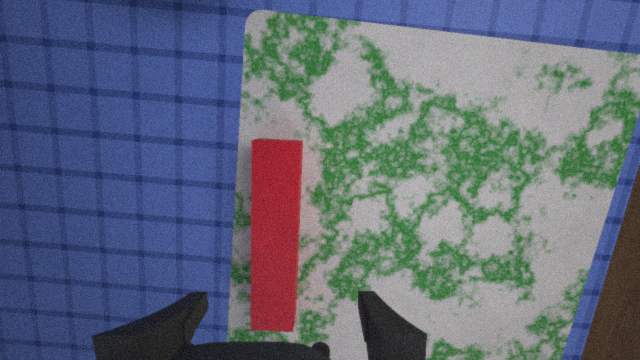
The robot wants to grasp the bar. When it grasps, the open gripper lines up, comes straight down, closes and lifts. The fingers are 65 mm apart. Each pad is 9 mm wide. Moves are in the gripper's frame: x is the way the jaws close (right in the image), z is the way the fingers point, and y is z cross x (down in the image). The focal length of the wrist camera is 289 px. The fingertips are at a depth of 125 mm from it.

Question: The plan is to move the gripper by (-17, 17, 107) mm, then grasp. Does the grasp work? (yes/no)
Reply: yes

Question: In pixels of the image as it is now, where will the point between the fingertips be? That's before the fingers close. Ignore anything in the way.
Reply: (281, 239)

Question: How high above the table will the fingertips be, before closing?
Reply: 21 mm

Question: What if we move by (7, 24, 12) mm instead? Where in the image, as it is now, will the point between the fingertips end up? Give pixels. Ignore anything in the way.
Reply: (303, 329)

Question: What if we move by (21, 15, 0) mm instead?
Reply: (332, 329)

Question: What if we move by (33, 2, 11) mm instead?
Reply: (355, 288)

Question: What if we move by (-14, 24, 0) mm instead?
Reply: (254, 348)

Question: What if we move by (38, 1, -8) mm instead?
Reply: (372, 314)

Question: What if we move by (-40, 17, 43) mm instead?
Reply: (225, 281)
